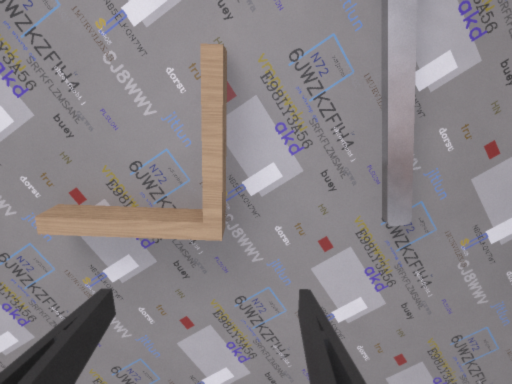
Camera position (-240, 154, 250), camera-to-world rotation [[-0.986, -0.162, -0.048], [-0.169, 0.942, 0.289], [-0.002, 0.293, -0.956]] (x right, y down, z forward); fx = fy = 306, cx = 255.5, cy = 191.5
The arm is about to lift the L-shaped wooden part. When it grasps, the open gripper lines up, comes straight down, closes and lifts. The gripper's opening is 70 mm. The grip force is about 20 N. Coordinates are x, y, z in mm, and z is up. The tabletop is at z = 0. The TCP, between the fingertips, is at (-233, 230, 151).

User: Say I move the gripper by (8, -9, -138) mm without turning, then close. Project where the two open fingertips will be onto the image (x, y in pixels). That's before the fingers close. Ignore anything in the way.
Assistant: (180, 181) and (267, 181)

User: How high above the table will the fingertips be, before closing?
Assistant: 14 mm

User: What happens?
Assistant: It's held firmly, and lifts cleanly.

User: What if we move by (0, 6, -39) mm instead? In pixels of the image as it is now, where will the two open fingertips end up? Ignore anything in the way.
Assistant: (148, 262) and (286, 262)

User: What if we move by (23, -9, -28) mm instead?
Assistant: (90, 237) and (245, 238)
